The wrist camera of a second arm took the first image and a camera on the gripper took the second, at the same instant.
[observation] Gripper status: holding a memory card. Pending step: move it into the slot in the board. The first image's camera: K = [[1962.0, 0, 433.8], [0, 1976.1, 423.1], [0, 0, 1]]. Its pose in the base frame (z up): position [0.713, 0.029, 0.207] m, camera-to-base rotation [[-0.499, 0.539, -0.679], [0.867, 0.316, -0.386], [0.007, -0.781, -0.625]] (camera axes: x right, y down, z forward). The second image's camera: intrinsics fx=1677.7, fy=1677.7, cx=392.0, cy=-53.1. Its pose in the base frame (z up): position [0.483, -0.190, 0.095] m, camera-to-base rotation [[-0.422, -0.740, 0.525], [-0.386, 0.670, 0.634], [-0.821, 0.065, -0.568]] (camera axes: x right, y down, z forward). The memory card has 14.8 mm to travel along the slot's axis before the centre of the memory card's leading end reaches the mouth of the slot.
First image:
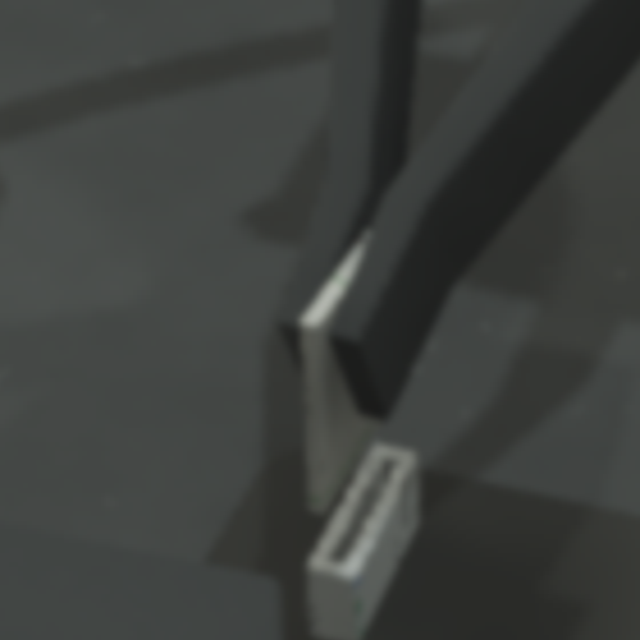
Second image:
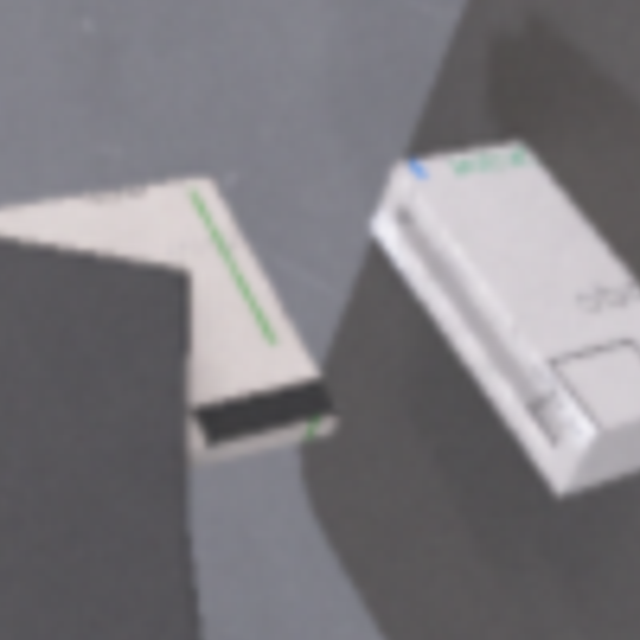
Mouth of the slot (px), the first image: (365,507)
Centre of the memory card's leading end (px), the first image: (350,459)
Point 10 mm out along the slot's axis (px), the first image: (364,454)
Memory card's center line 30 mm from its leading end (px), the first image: (346,284)
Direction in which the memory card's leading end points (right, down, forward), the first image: [-0.01, 0.77, 0.64]
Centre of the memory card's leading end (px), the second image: (268,297)
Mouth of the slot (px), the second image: (470,321)
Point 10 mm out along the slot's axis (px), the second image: (365,346)
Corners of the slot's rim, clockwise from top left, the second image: (398,202), (562,429), (550,453), (389,226)
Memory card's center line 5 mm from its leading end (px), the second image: (211,309)
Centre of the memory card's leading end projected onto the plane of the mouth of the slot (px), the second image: (424,264)
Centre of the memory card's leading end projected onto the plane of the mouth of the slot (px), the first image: (352,537)
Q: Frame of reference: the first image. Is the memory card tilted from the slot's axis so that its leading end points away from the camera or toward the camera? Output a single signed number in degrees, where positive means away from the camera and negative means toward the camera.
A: 1
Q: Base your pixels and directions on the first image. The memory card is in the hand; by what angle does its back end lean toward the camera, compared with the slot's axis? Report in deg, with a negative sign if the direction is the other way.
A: 1
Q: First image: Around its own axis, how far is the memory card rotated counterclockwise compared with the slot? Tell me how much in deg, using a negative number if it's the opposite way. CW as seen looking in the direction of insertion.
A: -3
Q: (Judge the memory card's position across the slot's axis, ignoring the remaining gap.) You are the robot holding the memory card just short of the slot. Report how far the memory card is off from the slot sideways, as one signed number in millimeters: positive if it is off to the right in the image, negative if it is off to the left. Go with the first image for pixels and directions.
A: -1.9 mm
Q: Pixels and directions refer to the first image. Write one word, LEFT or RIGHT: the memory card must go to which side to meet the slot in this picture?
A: RIGHT
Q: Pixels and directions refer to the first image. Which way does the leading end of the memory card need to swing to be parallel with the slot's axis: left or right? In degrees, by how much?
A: 0 degrees
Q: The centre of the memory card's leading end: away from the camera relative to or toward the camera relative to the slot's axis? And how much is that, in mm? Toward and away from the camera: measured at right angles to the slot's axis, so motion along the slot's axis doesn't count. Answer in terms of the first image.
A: Toward, 6.7 mm
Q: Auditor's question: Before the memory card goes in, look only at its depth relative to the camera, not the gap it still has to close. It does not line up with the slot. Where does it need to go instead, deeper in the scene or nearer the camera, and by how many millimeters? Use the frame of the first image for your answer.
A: Deeper in the scene, 6.7 mm
